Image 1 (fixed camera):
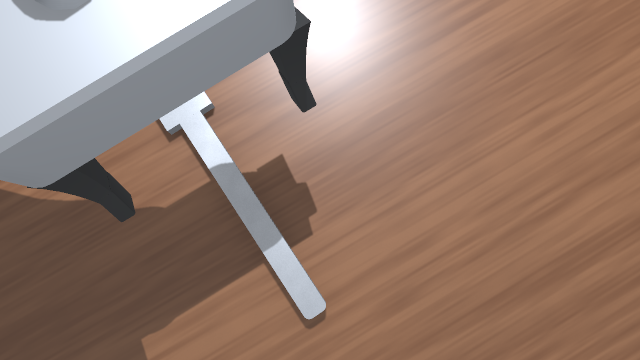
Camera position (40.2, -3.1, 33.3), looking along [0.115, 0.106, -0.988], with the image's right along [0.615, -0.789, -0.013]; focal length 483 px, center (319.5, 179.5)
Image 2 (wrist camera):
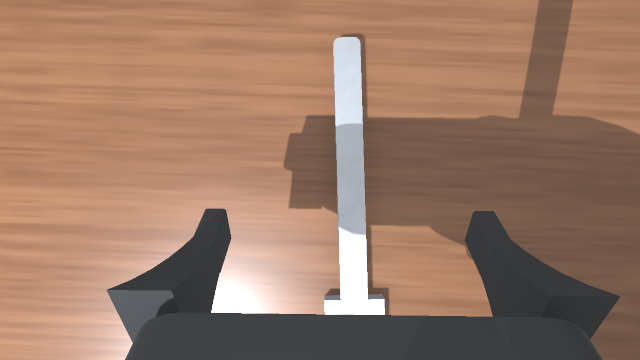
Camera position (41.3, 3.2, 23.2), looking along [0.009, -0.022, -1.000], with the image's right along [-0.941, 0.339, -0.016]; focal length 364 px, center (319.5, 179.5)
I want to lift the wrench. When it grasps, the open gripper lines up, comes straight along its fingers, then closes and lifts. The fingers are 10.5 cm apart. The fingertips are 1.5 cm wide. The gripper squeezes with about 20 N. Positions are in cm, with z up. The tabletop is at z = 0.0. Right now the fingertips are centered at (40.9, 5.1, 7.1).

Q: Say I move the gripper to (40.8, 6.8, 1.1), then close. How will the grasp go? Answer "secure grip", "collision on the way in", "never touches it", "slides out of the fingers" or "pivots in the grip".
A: secure grip

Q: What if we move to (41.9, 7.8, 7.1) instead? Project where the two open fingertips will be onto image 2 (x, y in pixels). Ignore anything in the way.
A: (228, 289) and (468, 292)

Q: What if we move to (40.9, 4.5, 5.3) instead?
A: (235, 208) and (448, 210)

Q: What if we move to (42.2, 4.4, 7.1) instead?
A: (197, 218) and (435, 220)

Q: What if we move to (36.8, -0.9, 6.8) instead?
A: (272, 66) and (505, 66)
